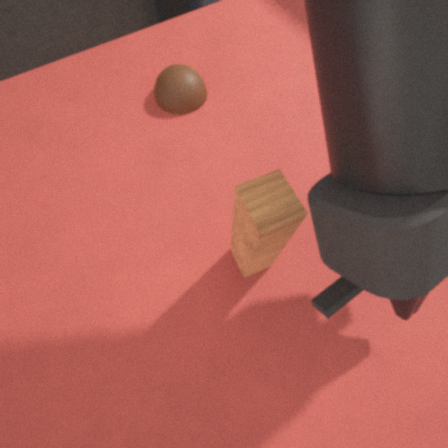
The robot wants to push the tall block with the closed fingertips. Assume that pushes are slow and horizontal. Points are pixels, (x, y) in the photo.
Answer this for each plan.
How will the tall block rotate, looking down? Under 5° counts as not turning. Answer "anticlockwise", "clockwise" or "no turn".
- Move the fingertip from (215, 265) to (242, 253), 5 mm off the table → clockwise
